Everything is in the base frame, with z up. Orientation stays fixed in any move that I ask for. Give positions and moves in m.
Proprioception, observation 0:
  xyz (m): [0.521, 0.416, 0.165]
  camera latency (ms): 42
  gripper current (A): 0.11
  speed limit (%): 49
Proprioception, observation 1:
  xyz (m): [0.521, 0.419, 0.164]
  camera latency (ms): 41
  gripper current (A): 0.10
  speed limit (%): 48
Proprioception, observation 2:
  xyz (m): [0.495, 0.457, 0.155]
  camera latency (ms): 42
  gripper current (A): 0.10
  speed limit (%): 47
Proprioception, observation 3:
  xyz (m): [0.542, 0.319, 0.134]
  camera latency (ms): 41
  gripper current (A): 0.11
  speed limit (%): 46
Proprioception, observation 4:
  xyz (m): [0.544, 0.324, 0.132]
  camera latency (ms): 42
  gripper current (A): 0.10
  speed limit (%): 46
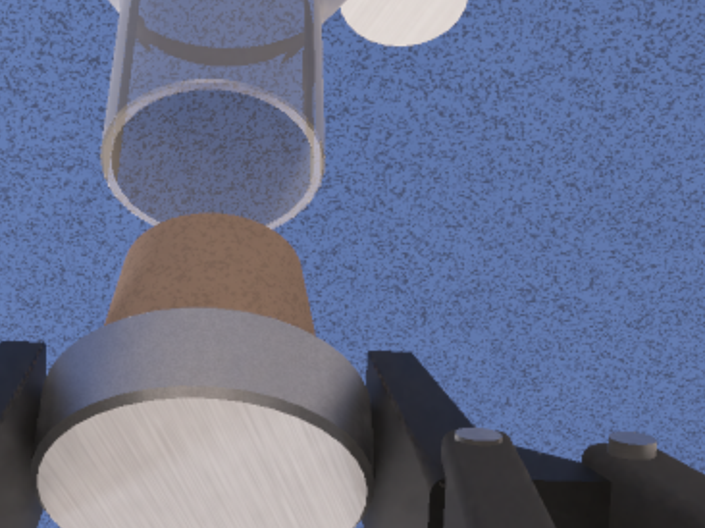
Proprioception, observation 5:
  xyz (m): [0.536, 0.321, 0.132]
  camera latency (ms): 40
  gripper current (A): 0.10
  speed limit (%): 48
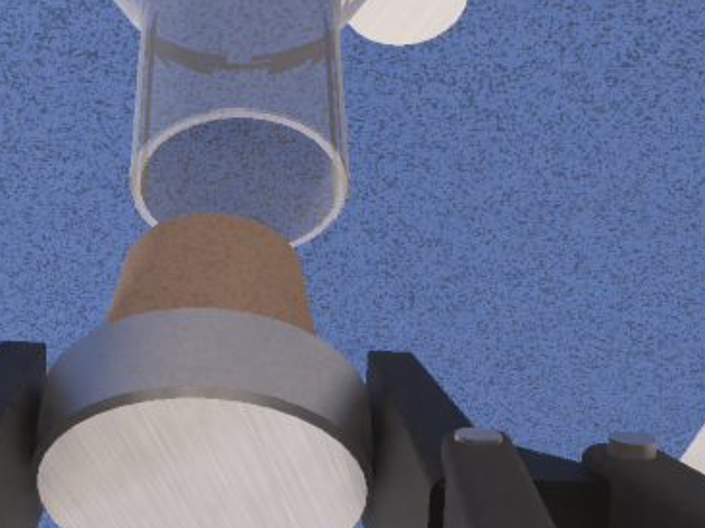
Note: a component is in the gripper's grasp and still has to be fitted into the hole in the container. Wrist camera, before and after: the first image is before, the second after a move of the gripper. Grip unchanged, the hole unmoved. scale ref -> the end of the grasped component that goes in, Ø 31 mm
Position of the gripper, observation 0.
[0.521, 0.416, 0.165]

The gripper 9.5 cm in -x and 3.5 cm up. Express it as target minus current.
[-0.095, 0.000, 0.035]
